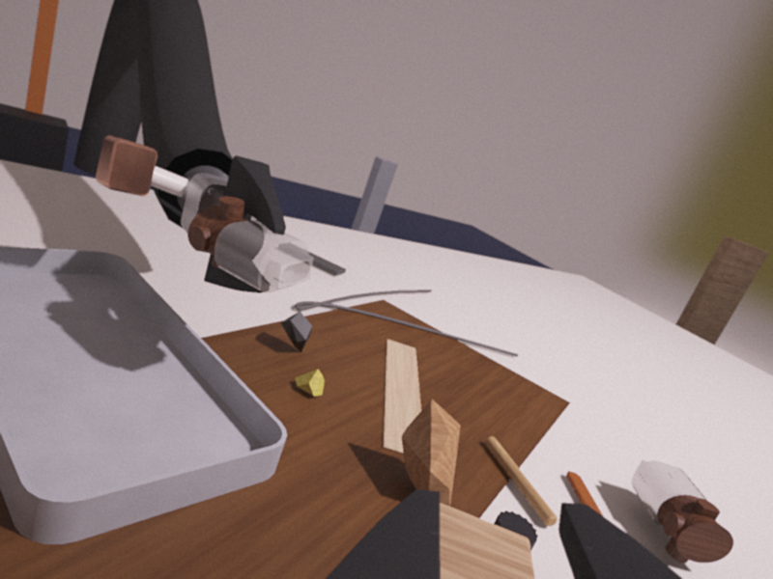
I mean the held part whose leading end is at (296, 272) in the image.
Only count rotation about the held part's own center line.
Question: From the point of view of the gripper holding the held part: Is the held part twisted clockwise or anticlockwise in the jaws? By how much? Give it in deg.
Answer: 9° clockwise
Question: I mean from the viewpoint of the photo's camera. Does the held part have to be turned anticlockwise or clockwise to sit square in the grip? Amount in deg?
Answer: 9° clockwise
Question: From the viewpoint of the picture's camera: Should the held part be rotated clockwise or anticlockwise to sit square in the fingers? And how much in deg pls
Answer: 9° clockwise
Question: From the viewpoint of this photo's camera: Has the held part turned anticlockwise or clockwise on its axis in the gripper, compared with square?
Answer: Anticlockwise
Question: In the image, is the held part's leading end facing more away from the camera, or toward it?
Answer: Toward
